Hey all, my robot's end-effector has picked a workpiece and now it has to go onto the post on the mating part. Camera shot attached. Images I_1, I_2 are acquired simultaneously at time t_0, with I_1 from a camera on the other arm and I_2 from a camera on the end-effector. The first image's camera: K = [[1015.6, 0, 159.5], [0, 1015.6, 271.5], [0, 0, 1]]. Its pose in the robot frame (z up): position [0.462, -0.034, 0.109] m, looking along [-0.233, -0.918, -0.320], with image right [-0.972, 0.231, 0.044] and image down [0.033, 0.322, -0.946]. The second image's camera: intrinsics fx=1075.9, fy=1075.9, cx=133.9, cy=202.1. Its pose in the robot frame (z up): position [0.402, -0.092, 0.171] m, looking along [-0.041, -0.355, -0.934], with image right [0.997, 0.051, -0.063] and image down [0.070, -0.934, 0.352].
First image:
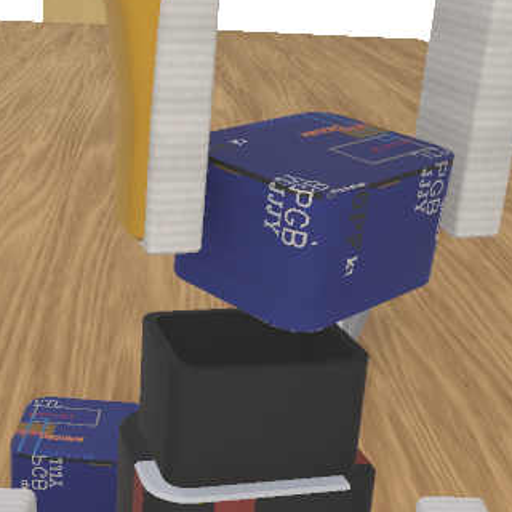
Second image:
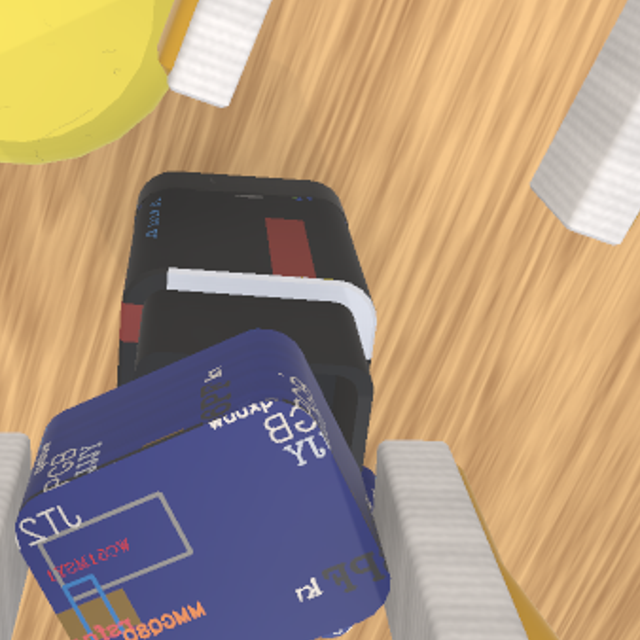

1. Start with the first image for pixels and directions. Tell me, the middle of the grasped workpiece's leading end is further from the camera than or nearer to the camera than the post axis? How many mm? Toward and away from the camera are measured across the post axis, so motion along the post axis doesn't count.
0 mm
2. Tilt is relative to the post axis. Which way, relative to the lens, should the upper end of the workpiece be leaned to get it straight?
Away from the lens
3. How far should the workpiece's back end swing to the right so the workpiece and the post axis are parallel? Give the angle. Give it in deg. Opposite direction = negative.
-2
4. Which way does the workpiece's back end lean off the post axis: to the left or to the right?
Right
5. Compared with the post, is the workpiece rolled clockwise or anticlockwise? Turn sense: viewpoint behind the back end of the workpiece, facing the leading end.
Anticlockwise
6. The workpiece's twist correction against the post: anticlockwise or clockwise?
The twist correction is clockwise.
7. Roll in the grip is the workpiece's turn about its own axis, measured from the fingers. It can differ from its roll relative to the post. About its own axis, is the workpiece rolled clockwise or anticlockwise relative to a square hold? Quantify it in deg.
Anticlockwise, 26°
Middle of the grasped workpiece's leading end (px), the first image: (302, 274)
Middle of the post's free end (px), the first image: (252, 335)
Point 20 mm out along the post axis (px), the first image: (262, 207)
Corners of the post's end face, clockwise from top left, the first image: (138, 312), (316, 304), (377, 361), (174, 373)
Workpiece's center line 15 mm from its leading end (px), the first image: (316, 177)
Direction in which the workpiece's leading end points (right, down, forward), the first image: [-0.07, 0.91, 0.41]
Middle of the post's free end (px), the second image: (247, 439)
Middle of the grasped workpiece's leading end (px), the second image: (201, 464)
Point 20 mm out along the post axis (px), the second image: (254, 539)
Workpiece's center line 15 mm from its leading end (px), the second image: (201, 534)
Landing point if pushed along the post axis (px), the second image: (202, 417)
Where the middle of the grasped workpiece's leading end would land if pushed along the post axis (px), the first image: (296, 340)
